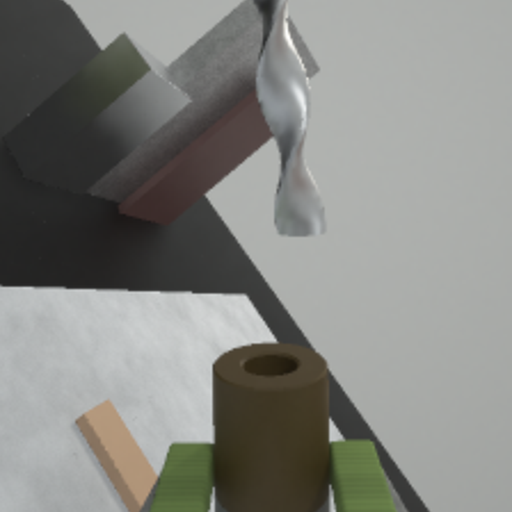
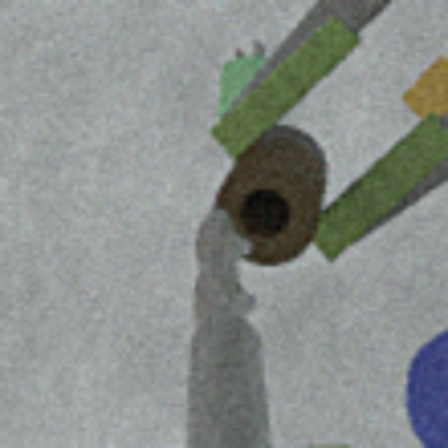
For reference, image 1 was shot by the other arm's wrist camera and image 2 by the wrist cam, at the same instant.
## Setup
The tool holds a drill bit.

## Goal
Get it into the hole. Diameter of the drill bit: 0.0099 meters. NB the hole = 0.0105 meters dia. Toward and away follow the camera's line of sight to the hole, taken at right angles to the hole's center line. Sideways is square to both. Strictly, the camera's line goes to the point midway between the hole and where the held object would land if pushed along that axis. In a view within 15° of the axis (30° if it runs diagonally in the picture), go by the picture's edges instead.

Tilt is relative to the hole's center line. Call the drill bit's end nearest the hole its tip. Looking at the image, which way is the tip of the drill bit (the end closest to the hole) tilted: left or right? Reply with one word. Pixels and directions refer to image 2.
left
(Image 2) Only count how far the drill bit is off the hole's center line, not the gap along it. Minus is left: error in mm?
-6 mm
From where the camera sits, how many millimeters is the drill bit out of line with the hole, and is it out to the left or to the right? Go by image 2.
6 mm, to the left
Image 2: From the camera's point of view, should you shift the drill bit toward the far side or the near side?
The far side
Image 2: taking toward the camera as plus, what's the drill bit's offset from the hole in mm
+2 mm
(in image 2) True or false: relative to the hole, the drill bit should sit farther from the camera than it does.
True
